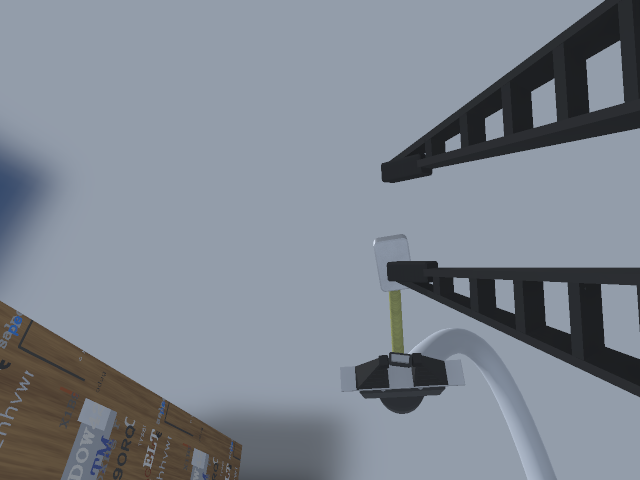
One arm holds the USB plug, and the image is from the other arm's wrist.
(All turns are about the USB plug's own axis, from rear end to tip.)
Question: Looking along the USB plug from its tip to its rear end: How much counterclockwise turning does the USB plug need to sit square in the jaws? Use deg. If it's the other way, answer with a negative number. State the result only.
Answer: 10
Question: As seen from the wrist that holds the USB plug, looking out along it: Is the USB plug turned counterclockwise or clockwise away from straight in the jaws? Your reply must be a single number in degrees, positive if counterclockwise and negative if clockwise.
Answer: 10
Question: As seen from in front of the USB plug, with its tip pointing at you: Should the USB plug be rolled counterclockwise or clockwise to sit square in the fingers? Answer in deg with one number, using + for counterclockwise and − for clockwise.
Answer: 10
